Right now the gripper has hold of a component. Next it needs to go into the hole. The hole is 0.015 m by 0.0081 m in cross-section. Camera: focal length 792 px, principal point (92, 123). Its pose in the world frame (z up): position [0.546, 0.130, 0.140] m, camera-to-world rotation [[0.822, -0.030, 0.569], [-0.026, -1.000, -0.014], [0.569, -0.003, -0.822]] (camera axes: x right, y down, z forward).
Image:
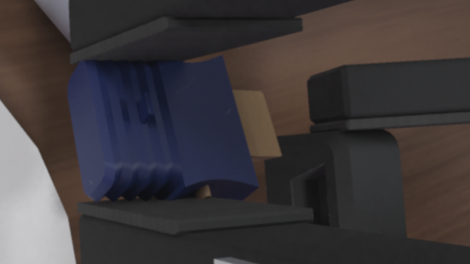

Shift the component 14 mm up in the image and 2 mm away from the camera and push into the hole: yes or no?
No. That move goes the wrong way. Tilt the component's tail end 5° down in the image and 11° toward the camera, pivoting on its tip. Twist it 25° clockwise, as seen from its tail end. Move the component 14 mm down in the image and 2 mm away from the camera. Then push it straight in.
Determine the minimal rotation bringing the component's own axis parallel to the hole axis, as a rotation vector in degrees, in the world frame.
[0, 12, 3]
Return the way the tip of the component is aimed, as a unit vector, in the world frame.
[0.97, -0.06, 0.22]
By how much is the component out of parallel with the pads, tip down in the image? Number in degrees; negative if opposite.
4
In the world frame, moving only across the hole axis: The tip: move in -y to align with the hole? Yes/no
yes
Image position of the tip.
(263, 132)
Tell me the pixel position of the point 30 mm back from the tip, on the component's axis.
(107, 127)
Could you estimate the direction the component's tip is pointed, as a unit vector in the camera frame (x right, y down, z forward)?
[0.93, 0.03, 0.38]
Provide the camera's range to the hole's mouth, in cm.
15.4 cm
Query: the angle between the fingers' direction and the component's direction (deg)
87°
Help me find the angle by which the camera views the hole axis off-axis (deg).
42°
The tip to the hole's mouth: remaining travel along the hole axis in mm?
12 mm
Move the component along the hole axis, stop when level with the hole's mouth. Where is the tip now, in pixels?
(309, 129)
